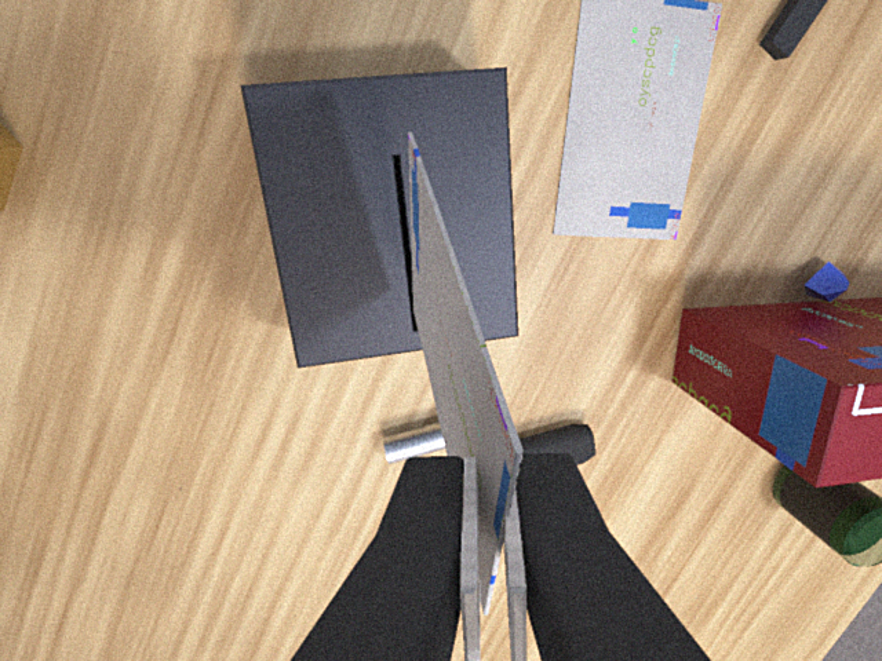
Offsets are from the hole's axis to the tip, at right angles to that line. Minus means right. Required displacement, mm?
-1 mm

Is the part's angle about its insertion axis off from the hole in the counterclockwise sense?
No.

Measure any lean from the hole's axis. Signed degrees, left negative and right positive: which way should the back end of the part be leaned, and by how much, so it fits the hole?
-2°

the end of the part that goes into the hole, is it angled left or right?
left

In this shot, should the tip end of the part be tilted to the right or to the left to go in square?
It should be tilted to the right.

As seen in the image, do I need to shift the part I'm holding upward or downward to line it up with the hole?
downward

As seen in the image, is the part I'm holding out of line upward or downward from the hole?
upward

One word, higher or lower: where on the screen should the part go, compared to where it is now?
lower

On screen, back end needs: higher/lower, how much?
Higher, 25°

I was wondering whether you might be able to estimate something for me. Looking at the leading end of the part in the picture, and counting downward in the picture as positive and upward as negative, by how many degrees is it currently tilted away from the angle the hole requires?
-25°

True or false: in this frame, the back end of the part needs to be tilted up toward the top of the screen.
True
